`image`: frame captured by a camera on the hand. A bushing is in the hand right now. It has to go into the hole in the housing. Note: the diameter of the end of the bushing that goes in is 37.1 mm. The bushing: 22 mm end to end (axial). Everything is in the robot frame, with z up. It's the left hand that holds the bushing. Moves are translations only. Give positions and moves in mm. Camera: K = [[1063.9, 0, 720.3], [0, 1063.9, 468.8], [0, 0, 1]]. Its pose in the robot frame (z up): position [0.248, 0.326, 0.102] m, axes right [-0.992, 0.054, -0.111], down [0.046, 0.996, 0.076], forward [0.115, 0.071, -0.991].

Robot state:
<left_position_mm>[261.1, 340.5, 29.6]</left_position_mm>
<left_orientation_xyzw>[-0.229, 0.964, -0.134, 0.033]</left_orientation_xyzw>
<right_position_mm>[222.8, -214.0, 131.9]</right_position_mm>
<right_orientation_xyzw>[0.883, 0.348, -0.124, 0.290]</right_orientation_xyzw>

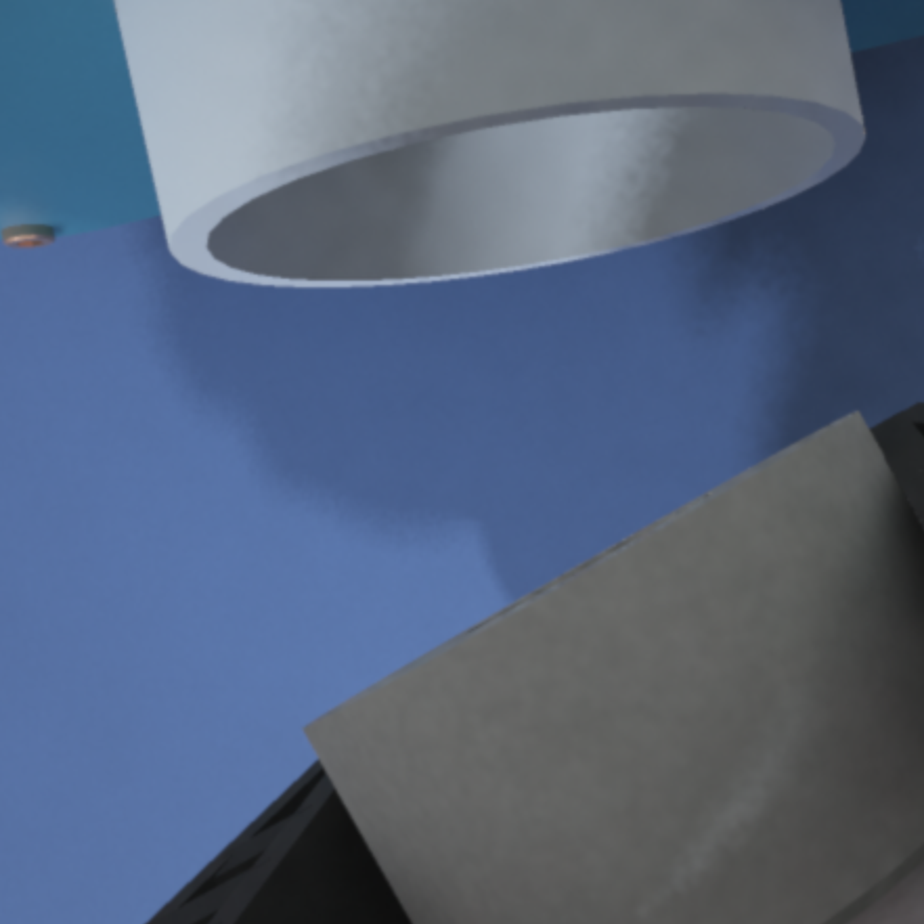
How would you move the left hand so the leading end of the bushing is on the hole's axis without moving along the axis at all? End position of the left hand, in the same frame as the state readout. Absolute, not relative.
[261.0, 340.5, 26.2]
